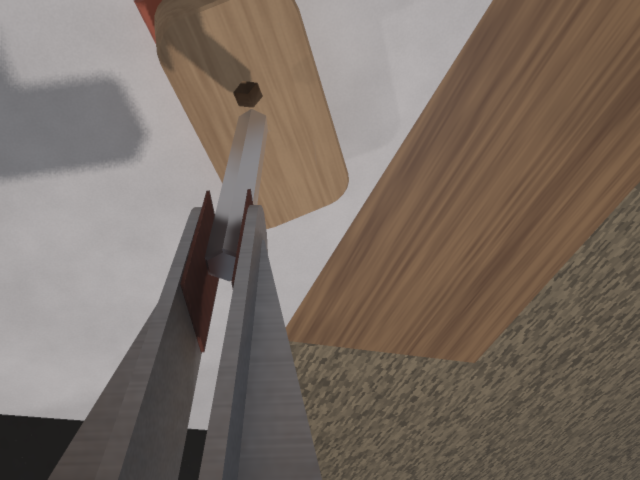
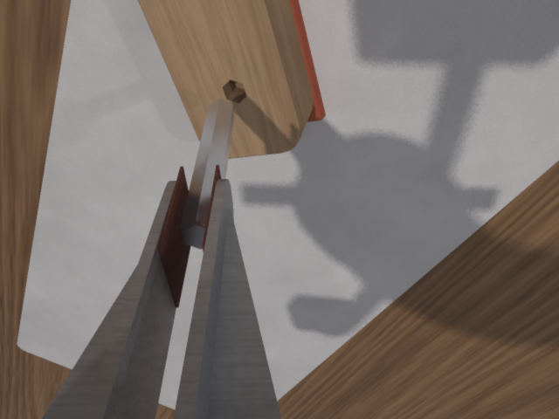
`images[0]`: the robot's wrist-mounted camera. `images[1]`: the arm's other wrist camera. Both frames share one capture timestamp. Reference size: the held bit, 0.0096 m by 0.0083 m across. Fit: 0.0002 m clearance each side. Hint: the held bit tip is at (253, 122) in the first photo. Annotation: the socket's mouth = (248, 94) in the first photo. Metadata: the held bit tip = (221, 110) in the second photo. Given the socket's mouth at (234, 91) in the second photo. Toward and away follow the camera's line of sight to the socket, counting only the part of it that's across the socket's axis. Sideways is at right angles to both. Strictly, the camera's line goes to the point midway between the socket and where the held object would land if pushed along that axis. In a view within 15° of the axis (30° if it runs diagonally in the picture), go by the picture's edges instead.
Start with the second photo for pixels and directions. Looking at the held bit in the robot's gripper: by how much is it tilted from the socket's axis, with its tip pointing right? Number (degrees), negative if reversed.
-12
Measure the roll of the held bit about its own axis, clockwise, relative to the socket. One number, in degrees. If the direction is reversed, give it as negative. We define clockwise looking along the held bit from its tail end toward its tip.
14
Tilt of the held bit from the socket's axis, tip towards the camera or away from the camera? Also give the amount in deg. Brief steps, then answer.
Tip at (221, 110)
50 mm back along its center line: (205, 199)
If it were straight, that would be at (158, 198)
The difference has a component of 20.5 px towards the camera
At about 2.54 px/mm, that's 20.5 / 2.54 = 8.1 mm
Its tail end leans asin(8.1 / 50) = 9° that way, so its tip points away from the camera
Final answer: 9° away
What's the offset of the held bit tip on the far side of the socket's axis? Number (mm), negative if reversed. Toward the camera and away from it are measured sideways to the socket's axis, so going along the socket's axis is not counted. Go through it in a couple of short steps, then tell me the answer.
The second photo: tip at (221, 110), socket at (234, 91)
The first photo: tip at (253, 122), socket at (248, 94)
Let g be the gap along the axis, d the offset away from the second photo's camera, and s the offset to the right in the second photo
s ≈ 0.2 mm
In the second photo it looks 7.7 mm out along the axis: 0.54 g + 0.84 d = 7.7
In the first photo it looks 8.1 mm out along the axis: 0.41 g - 0.57 d - 0.71 s = 8.1
Solving: g = 17.3 mm, d = -2.0 mm
Final answer: -2.0
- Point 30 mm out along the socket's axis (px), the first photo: (265, 136)
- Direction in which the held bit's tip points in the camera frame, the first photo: [-0.01, -0.65, 0.76]
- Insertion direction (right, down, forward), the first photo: [-0.27, -0.61, 0.74]
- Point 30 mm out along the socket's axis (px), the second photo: (205, 131)
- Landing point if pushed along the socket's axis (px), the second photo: (237, 88)
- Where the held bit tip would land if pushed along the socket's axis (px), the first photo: (244, 99)
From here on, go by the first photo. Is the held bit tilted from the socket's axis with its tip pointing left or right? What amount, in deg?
15° right
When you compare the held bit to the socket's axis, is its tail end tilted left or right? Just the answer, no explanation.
Left
